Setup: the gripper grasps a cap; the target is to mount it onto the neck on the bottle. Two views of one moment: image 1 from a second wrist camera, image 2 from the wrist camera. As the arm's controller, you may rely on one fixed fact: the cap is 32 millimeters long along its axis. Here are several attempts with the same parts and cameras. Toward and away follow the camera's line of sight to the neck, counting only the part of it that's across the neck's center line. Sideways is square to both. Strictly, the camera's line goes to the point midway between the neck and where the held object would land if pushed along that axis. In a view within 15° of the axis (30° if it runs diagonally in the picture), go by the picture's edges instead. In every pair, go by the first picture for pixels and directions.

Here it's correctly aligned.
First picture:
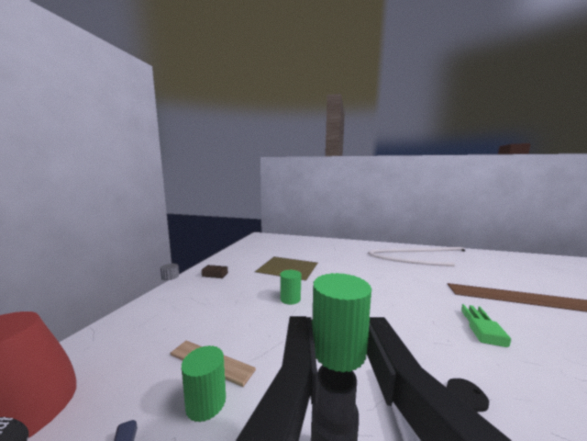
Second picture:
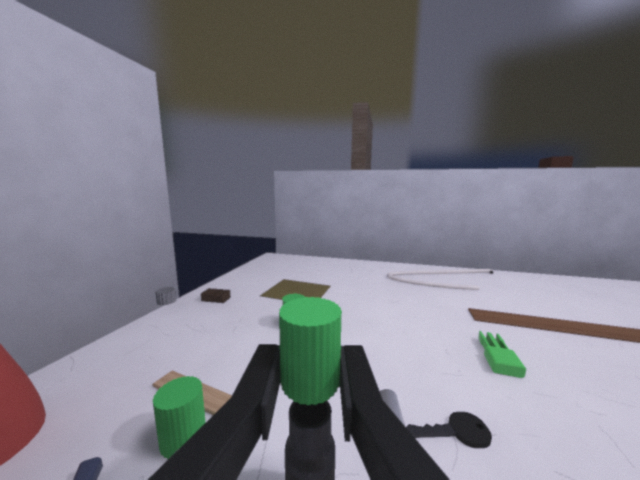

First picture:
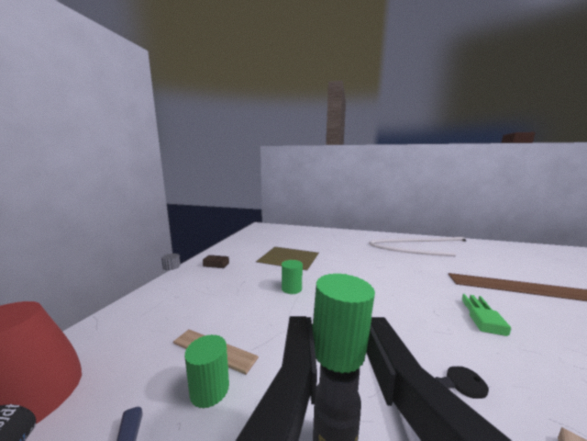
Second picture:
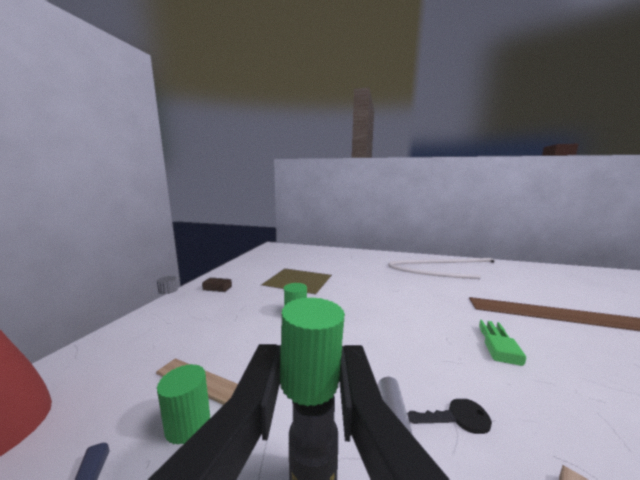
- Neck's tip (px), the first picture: (339, 365)
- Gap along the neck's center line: 9 mm

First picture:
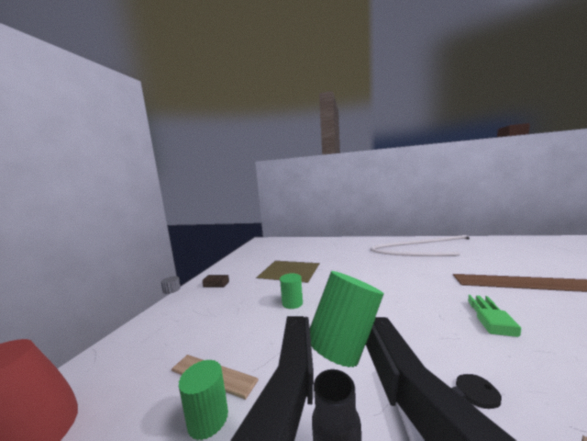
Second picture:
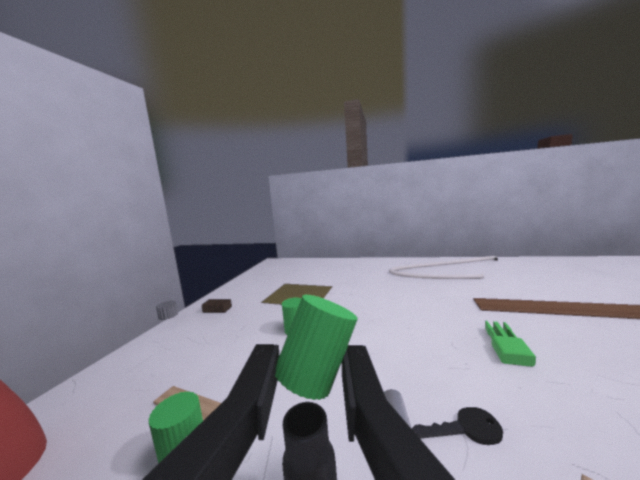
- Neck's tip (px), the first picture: (334, 385)
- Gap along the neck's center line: 16 mm

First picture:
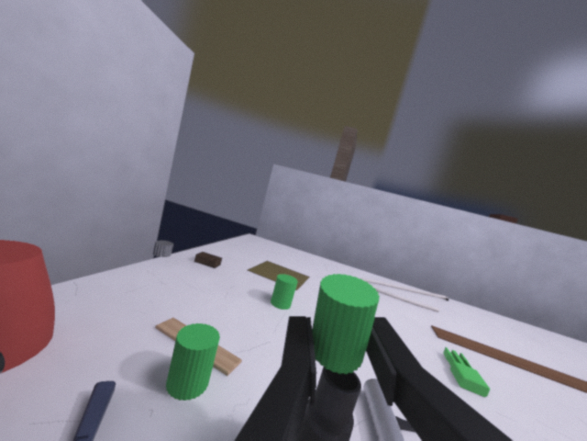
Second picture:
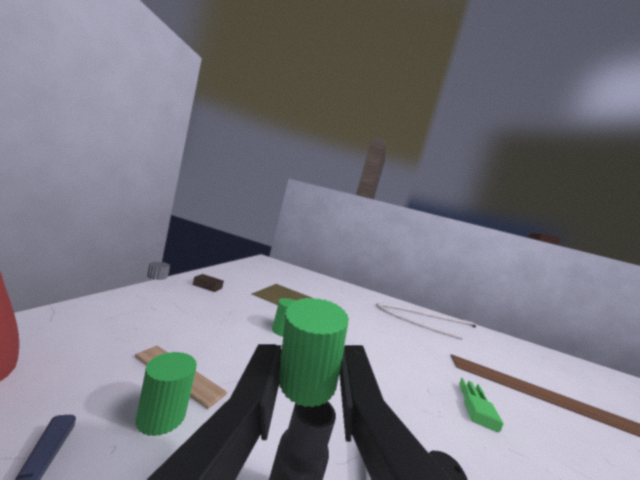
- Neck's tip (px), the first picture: (341, 376)
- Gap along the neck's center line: 12 mm

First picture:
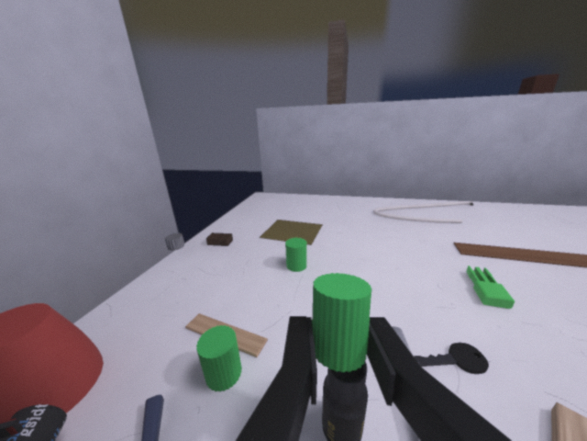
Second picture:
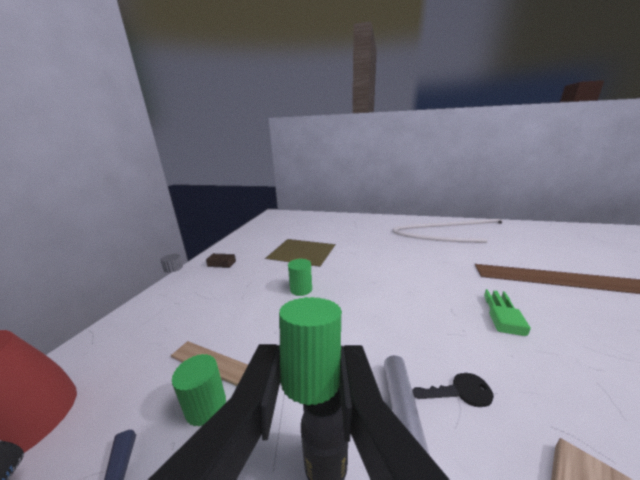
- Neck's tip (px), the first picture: (347, 363)
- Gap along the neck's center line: 11 mm

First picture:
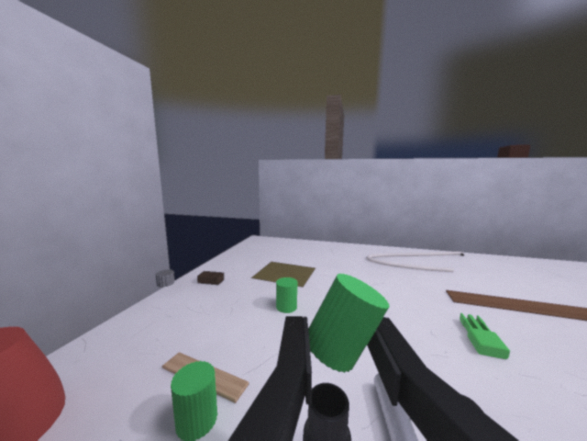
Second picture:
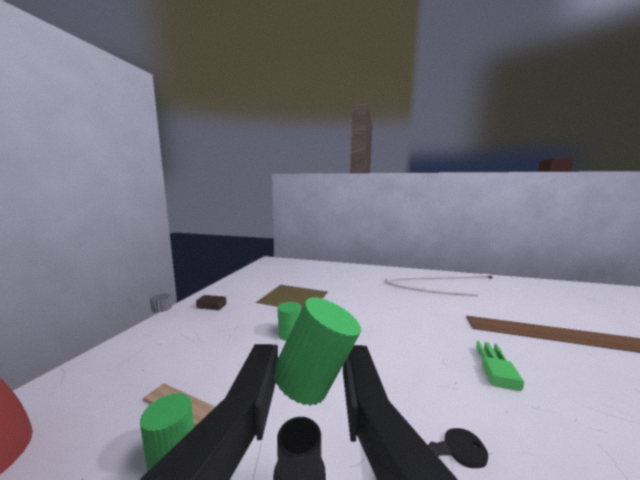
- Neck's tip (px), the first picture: (328, 399)
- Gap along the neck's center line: 22 mm
